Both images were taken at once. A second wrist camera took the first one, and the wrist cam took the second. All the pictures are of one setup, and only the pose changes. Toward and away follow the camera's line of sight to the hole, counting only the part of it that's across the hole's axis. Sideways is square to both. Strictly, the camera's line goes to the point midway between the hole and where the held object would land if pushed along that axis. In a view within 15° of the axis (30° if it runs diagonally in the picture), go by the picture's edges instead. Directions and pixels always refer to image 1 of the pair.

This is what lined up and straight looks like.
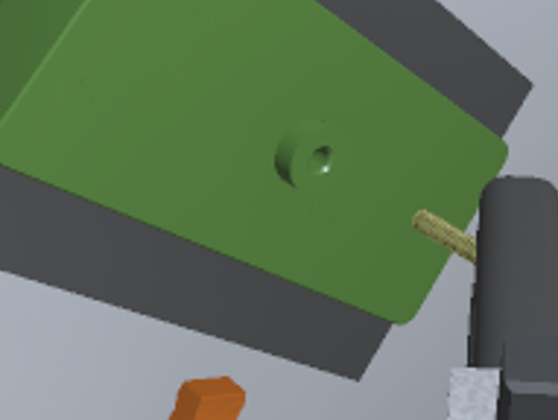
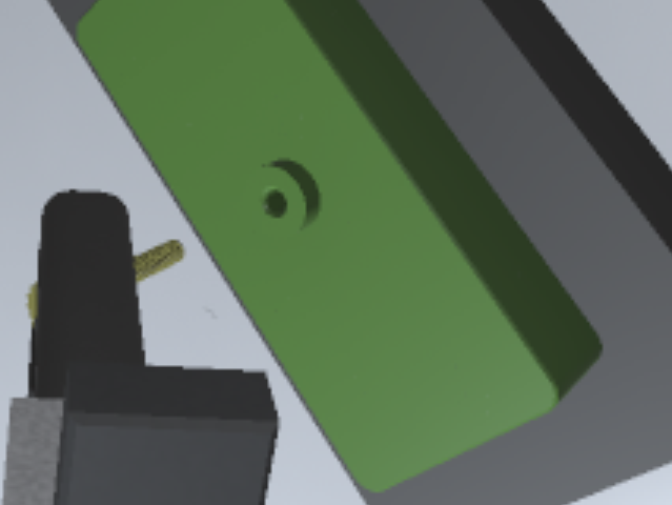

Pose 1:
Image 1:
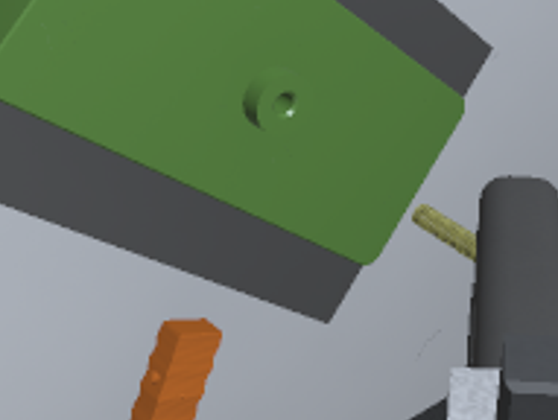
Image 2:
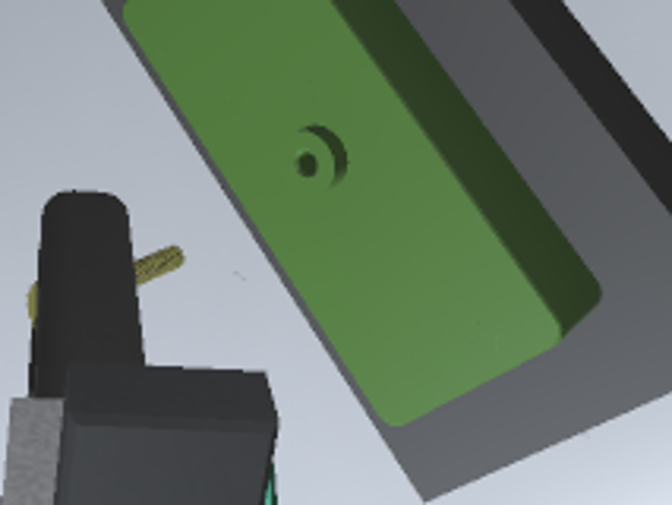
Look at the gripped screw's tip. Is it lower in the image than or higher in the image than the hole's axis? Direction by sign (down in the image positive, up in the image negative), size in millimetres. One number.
5
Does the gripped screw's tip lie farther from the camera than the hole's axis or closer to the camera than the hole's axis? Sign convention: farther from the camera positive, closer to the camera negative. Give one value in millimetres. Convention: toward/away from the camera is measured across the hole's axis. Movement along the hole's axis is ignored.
-6
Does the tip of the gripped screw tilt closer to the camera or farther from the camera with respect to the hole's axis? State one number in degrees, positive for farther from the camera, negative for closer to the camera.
-1
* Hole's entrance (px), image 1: (285, 104)

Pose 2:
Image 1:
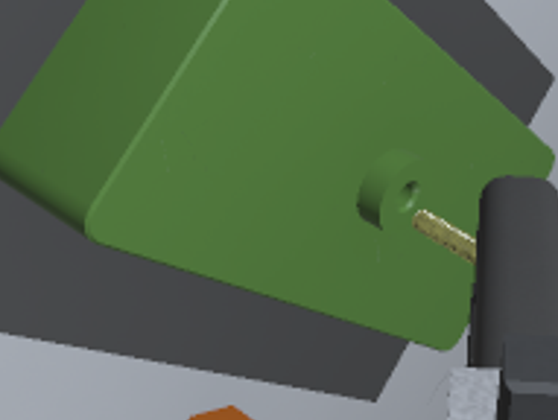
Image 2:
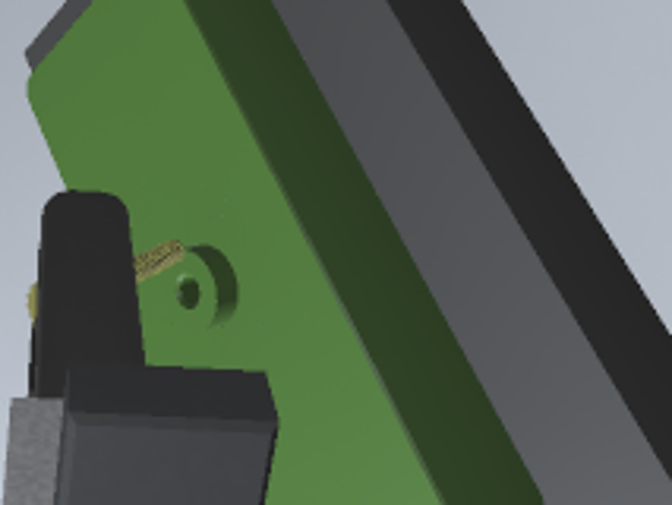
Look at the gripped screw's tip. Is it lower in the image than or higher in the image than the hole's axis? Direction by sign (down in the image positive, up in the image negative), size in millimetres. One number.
2
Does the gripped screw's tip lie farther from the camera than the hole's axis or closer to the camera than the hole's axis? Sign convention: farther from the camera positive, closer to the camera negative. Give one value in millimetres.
7
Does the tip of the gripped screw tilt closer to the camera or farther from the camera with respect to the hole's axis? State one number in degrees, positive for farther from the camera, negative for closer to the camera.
10
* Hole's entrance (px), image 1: (407, 196)
